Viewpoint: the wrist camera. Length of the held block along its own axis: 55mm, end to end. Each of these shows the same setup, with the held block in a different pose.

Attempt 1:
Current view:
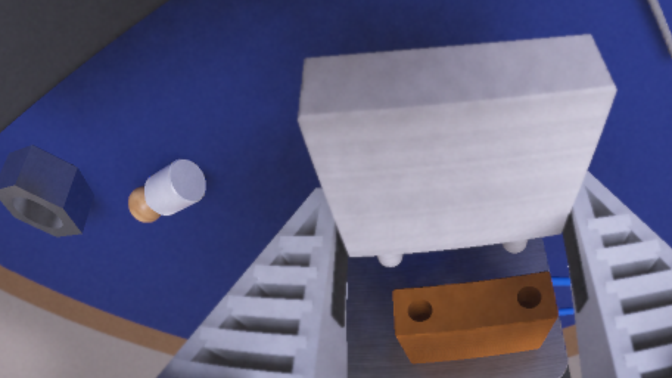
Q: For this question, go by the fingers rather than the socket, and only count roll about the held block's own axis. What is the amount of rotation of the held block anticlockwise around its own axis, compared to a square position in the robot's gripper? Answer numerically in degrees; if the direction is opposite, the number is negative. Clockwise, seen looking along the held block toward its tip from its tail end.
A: 4
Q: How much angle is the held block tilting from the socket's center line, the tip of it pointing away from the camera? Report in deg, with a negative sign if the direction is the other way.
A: 0
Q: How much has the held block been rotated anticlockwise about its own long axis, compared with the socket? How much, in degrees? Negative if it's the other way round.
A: 1
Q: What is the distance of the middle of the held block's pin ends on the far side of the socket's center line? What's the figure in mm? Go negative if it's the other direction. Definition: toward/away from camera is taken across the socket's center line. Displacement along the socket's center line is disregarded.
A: 6.3
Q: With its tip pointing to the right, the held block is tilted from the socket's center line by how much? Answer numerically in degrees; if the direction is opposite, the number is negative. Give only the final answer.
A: -2
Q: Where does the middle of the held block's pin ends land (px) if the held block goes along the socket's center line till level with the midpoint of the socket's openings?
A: [455, 282]

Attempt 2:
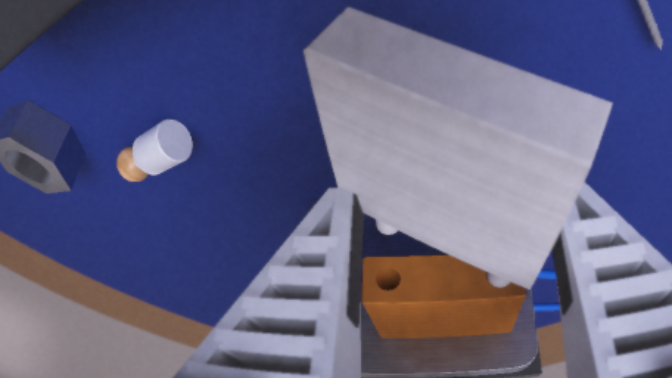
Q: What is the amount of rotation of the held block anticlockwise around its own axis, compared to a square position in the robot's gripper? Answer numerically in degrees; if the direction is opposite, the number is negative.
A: -30
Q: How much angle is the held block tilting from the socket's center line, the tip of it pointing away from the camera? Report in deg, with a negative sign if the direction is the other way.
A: 0
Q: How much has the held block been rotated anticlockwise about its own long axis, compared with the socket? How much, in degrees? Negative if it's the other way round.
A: -29
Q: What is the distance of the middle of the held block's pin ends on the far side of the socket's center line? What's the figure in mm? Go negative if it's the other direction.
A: 0.0
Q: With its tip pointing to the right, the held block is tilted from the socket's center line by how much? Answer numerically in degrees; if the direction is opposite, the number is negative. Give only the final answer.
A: -2
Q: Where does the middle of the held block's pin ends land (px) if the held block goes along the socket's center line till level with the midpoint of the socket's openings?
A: [444, 277]
